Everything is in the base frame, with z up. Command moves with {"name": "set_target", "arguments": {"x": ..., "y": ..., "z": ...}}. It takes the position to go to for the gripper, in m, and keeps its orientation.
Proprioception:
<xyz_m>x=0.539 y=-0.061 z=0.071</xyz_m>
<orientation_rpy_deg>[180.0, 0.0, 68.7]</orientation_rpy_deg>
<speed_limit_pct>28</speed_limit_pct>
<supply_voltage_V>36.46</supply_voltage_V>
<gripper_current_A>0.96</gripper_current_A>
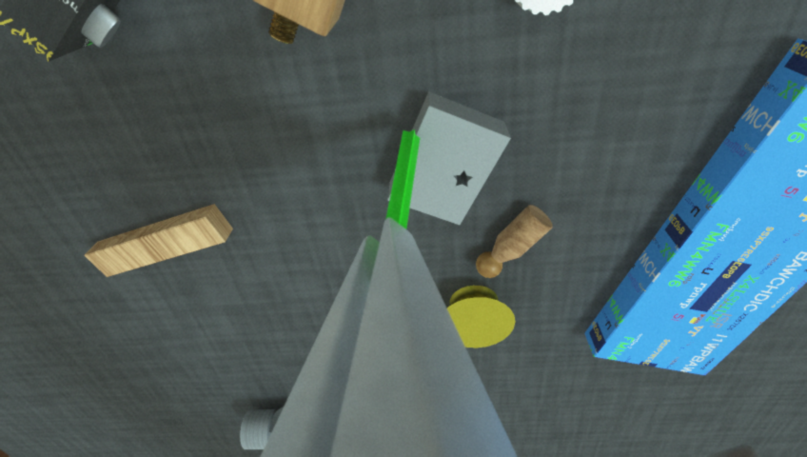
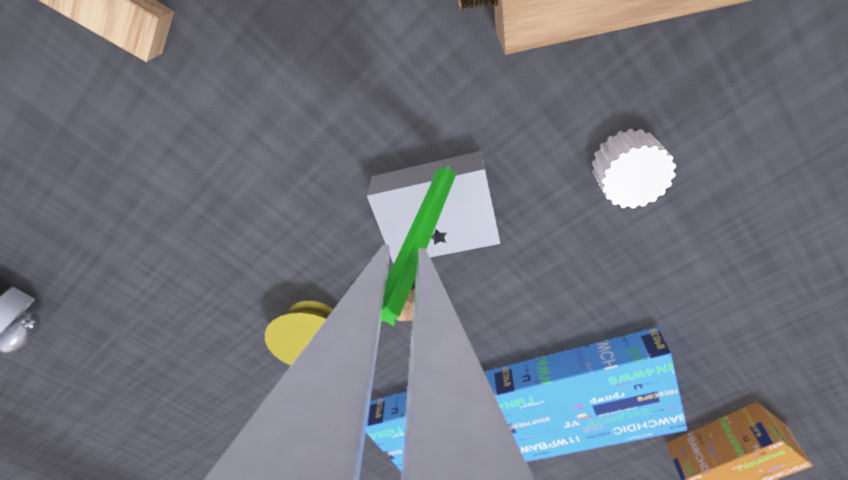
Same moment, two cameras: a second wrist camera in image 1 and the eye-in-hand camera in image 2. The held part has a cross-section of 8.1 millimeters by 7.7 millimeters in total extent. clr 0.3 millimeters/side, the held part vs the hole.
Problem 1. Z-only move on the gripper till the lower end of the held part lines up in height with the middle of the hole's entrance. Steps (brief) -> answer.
Now at x=0.539 y=-0.061 z=0.071
Move by x=0.000 y=0.000 z=-0.001
x: 0.539 + 0.000 = 0.539
y: -0.061 + 0.000 = -0.061
z: 0.071 - 0.001 = 0.070
=> {"name": "set_target", "arguments": {"x": 0.539, "y": -0.061, "z": 0.070}}

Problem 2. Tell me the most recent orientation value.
[180.0, 0.0, 68.7]
